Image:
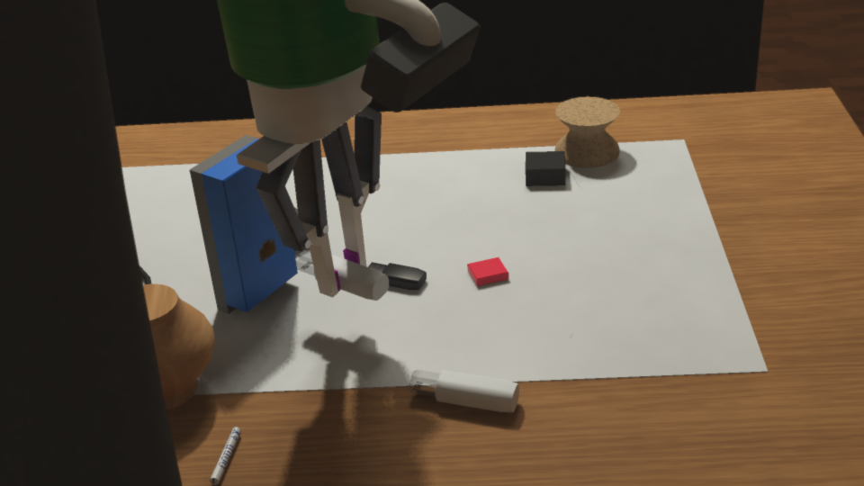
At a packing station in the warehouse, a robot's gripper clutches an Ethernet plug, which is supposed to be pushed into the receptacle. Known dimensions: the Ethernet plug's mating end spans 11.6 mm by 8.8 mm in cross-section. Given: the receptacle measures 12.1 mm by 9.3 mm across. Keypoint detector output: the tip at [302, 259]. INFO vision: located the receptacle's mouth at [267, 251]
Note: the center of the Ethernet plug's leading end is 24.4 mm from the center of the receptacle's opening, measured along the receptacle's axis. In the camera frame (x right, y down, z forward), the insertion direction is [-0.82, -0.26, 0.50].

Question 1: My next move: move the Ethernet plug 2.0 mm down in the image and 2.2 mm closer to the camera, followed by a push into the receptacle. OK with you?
Not yet. Twist the Ethernet plug 3° clockwise, as seen from its tail end. Then make that move, and slide it straight in.
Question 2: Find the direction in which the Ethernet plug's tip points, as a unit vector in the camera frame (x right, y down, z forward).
[-0.82, -0.27, 0.50]
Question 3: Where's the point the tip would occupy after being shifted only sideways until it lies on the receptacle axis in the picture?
[299, 262]
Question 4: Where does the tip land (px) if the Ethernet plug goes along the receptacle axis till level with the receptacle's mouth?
[270, 248]
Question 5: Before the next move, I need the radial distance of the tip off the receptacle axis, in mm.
2.9 mm
